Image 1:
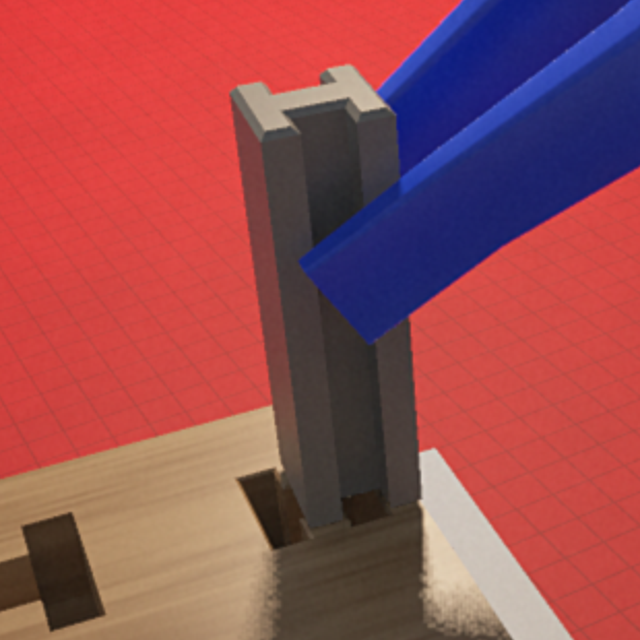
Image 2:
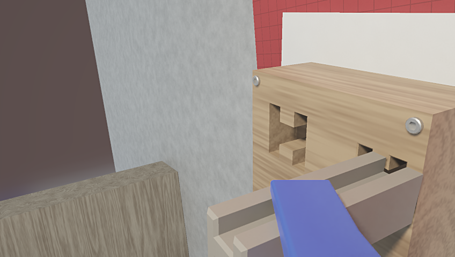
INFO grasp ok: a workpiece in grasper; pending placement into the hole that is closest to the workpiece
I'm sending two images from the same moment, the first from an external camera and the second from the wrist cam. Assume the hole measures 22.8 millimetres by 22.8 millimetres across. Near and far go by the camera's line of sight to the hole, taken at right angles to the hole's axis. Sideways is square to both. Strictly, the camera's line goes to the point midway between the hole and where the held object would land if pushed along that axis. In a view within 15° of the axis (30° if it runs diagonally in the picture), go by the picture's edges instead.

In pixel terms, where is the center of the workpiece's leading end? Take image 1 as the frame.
(350, 484)

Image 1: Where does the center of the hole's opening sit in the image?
(312, 496)

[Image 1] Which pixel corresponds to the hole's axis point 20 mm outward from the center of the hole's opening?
(301, 410)

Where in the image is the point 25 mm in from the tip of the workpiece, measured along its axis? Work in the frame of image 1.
(338, 377)

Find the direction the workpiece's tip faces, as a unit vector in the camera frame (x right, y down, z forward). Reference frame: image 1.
[0.08, 0.82, 0.56]

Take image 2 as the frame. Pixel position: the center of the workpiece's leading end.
(393, 185)

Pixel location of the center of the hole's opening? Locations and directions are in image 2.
(377, 177)

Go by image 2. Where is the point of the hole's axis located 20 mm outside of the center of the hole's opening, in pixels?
(343, 190)

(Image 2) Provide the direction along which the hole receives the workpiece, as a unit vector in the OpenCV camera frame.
[0.86, -0.19, 0.47]

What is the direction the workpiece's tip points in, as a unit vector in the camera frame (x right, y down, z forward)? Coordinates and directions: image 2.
[0.86, -0.19, 0.47]

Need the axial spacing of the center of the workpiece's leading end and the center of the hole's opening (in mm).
0.2

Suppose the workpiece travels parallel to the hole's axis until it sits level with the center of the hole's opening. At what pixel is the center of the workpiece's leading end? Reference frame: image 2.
(393, 185)

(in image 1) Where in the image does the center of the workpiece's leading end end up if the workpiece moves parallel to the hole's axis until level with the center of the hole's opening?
(350, 485)

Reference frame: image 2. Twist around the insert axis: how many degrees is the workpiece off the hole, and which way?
3°, clockwise

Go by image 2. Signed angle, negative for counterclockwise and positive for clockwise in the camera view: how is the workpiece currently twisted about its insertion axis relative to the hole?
3°

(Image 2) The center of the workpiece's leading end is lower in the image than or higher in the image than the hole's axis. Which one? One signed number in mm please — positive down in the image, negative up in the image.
5.3

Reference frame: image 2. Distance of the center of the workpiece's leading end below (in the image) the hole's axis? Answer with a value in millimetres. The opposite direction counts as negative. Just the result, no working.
5.3

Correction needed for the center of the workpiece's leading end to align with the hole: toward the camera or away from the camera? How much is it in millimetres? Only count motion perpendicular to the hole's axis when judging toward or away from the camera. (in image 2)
5.7 mm away

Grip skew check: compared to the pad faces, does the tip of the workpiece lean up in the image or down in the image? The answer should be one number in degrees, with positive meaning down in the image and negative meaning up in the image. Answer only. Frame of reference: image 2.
0

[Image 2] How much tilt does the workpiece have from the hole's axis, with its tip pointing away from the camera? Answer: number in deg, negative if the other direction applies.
0

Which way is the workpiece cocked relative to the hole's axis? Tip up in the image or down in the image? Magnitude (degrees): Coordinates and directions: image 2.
0 degrees
